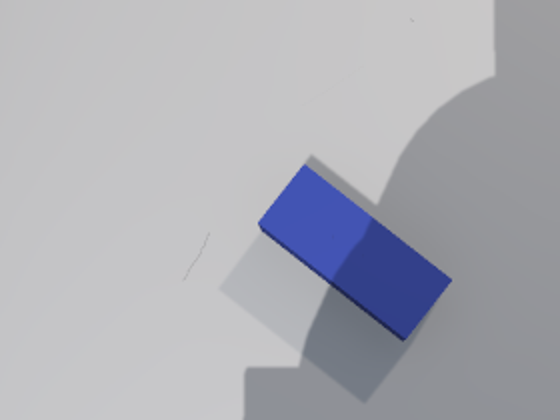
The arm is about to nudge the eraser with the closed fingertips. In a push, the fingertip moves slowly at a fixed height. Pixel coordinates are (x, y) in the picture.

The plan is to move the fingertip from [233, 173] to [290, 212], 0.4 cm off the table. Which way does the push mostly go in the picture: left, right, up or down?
right

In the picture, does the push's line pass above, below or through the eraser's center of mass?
Through it

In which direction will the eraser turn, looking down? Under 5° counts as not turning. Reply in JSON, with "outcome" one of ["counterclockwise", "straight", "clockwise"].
{"outcome": "straight"}
